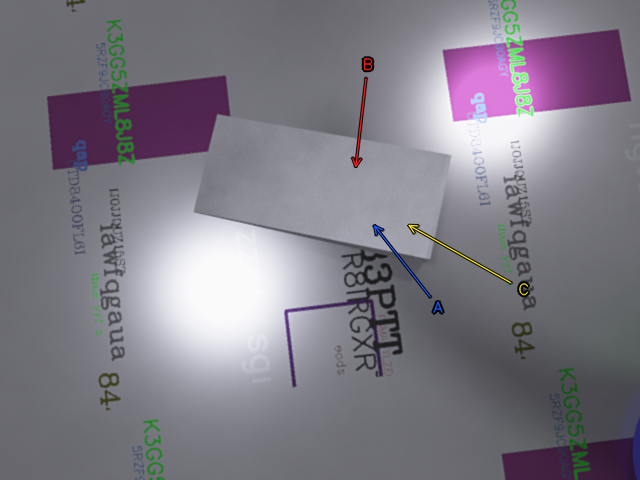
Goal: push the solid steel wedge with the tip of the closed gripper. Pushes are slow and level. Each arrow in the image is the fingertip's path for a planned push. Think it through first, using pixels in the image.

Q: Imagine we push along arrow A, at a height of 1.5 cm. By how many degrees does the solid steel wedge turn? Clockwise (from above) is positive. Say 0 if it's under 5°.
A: Center of mass: [349, 192]
Path: [430, 296] to [374, 226]
Looking along the push, its line passes 0.2 cm left of the center of mass.
The fingertip meets that side 50° from head-on, so it slides along it, and the force ends up right of the center of mass.
That turns it counterclockwise.
Answer: -15
